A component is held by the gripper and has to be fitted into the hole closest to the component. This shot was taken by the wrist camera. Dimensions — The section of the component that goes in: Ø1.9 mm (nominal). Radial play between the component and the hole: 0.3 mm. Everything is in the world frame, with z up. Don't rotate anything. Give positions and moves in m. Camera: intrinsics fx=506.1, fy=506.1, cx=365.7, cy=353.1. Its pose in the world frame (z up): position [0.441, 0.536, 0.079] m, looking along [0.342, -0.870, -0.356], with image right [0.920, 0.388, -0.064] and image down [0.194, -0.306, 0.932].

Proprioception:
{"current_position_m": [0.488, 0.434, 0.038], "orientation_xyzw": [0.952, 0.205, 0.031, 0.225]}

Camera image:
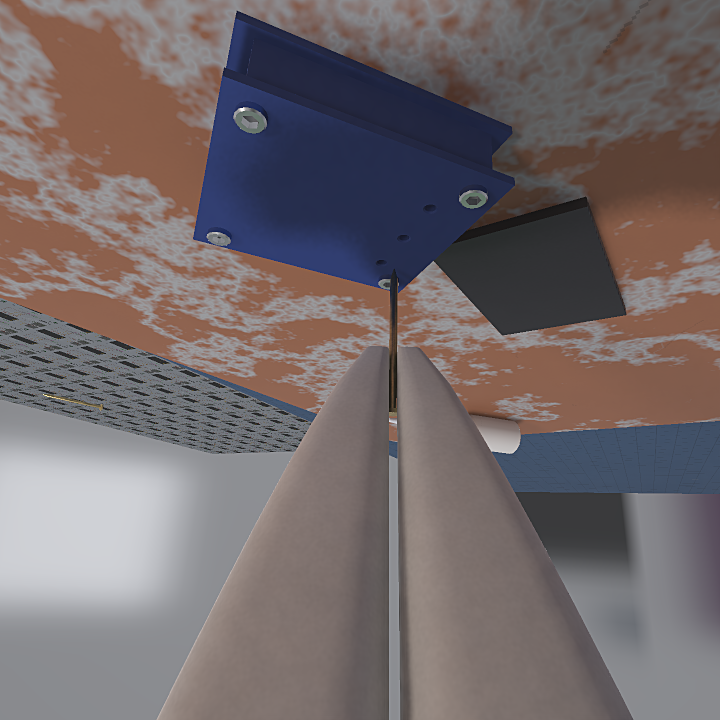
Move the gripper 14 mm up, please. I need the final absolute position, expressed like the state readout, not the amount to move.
[0.488, 0.434, 0.052]

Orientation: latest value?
[0.952, 0.205, 0.031, 0.225]
